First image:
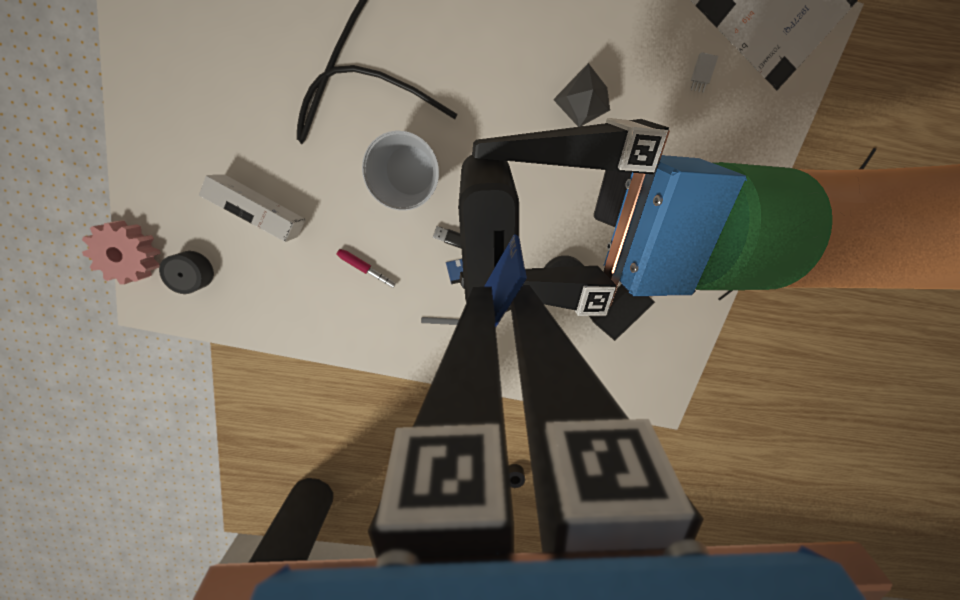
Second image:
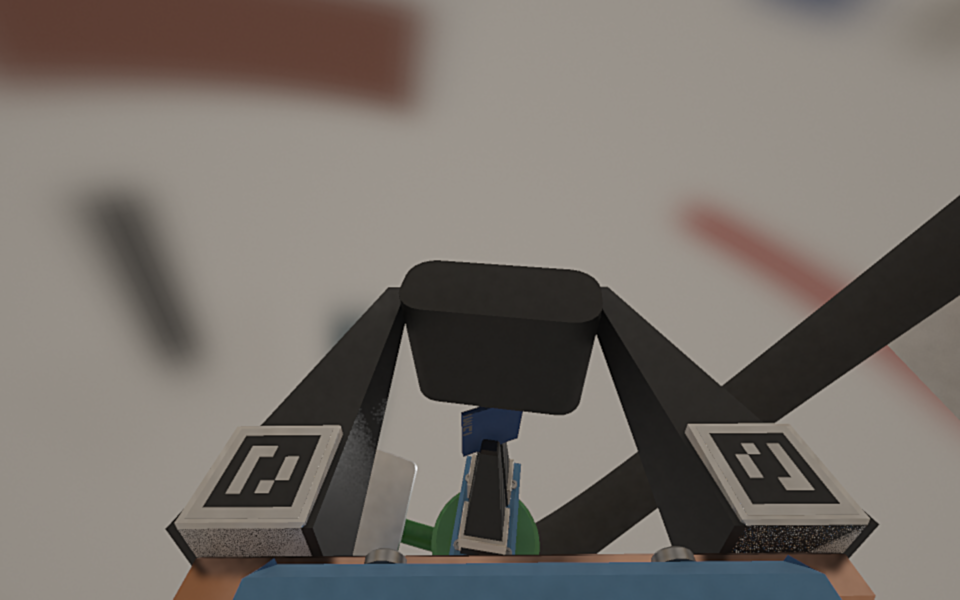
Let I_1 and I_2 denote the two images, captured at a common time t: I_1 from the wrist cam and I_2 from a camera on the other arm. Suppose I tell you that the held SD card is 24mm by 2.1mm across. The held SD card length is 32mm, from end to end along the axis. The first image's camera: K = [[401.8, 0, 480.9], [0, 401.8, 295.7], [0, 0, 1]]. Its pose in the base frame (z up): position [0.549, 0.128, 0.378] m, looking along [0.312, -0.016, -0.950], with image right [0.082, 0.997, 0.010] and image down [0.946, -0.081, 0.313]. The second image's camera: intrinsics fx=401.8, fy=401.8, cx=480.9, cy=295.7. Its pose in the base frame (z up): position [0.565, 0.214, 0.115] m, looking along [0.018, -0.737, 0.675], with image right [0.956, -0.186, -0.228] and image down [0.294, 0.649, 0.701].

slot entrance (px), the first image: [499, 262]
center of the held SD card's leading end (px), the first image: [500, 263]
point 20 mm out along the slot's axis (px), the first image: [503, 290]
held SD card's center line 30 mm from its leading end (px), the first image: [502, 306]
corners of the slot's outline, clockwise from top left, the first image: [494, 231], [504, 231], [504, 290], [495, 290]
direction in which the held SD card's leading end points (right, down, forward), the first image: [0.02, -0.50, 0.87]
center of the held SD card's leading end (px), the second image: [494, 404]
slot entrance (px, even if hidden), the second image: [504, 393]
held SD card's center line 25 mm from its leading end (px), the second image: [490, 437]
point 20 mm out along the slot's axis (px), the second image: [503, 424]
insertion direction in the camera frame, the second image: [-0.03, -0.75, -0.67]
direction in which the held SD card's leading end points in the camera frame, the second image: [0.03, -0.72, -0.70]
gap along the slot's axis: 7.6 mm
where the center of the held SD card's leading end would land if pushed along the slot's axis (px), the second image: [493, 391]
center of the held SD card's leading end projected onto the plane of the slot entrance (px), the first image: [499, 253]

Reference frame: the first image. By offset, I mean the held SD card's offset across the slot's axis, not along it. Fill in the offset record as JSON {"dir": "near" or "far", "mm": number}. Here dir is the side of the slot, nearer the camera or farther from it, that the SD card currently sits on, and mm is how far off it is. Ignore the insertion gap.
{"dir": "near", "mm": 3.7}

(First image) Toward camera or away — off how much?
3.7 mm toward the camera.

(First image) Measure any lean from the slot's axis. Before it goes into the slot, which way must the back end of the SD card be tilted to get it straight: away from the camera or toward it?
The back end must be tilted 4° away from the camera.

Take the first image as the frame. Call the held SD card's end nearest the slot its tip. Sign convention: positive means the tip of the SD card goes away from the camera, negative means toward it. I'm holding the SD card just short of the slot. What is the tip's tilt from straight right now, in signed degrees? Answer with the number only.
4

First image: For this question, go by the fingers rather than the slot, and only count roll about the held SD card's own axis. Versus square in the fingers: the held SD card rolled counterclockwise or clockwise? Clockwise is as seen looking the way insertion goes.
clockwise

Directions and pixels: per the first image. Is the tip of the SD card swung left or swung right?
It's swung right.

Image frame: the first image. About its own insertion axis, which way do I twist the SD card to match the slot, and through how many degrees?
Counterclockwise, through 29 degrees.

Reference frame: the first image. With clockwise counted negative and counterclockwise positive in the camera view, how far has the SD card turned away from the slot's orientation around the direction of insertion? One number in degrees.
-29°
